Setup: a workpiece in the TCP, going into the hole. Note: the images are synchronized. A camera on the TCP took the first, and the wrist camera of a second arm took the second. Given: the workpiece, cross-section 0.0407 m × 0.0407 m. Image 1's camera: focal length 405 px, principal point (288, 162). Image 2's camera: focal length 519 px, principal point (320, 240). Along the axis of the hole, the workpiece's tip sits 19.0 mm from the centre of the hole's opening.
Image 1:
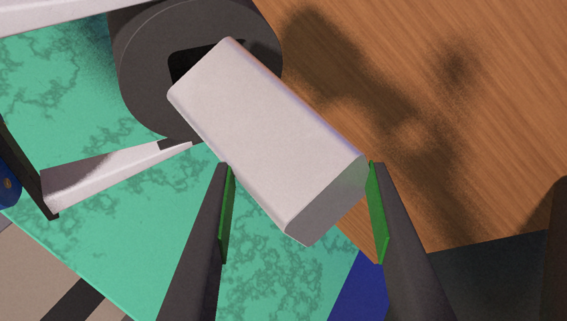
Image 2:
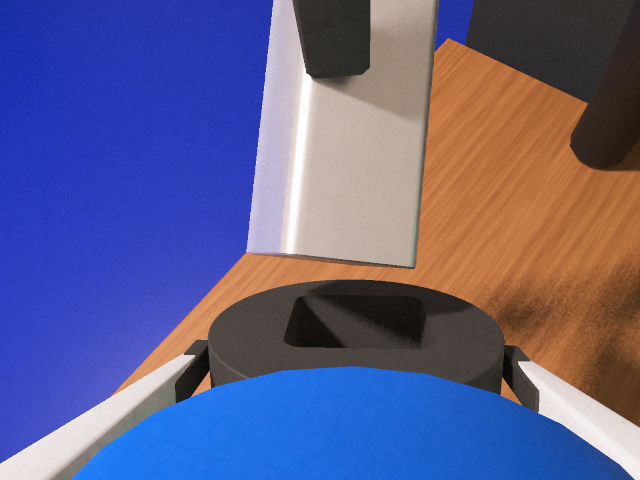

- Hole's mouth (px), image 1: (213, 80)
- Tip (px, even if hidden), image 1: (216, 86)
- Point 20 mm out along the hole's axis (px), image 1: (223, 102)
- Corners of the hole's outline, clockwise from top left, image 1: (164, 53), (249, 36), (254, 102), (181, 119)
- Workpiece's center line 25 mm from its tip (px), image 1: (246, 116)
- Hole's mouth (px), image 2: (358, 318)
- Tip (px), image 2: (326, 261)
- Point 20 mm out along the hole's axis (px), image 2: (358, 256)
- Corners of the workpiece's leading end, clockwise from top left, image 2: (244, 253), (285, 254), (420, 269), (355, 265)
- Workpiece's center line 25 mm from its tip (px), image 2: (334, 178)
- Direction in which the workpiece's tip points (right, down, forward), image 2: [-0.10, 0.99, -0.06]
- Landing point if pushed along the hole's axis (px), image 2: (326, 320)
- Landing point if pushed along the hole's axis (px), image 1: (207, 65)
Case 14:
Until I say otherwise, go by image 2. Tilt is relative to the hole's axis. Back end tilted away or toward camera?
away
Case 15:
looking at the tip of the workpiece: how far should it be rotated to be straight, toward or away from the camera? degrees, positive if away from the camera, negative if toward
+17°
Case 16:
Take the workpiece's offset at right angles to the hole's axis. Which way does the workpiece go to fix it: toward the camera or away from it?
Away from the camera, 2.0 mm.
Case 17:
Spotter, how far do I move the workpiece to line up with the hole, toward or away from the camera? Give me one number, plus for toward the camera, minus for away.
-2.0 mm
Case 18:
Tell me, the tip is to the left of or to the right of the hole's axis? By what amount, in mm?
Left, 9.7 mm
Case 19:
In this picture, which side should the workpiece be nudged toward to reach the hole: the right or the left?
It should be nudged toward the right.
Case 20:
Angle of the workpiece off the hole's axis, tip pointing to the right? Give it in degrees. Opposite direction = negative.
-6
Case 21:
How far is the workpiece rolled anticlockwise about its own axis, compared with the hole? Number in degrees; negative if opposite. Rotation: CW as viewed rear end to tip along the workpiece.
26
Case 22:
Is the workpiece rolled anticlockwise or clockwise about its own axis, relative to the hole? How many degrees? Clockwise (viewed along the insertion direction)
Anticlockwise, 26°
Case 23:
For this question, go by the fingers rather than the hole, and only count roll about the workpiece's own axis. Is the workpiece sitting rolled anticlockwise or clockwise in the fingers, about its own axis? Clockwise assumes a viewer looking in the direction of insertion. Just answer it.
Anticlockwise
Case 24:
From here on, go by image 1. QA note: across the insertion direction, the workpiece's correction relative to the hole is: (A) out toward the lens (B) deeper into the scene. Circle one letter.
B
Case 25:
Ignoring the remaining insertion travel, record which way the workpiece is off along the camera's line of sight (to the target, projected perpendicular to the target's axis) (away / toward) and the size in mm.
Toward, 9.9 mm
